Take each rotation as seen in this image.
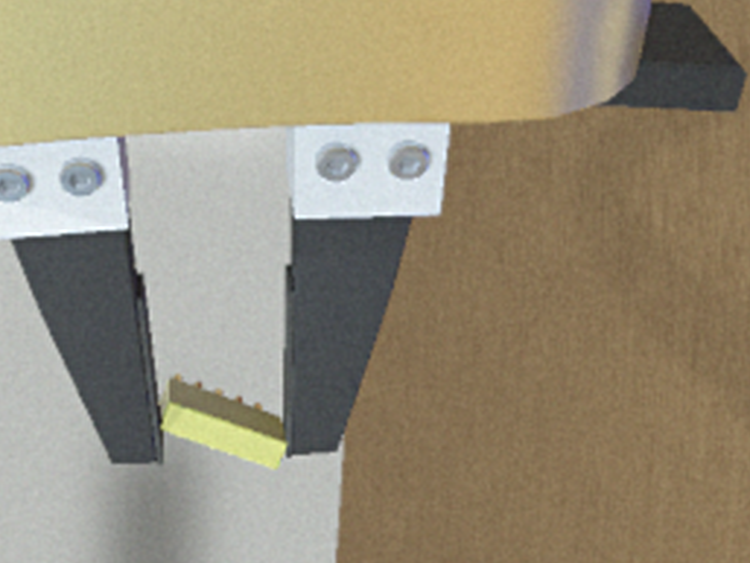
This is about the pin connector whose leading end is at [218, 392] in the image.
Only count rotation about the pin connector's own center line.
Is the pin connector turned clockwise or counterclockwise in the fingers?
Clockwise
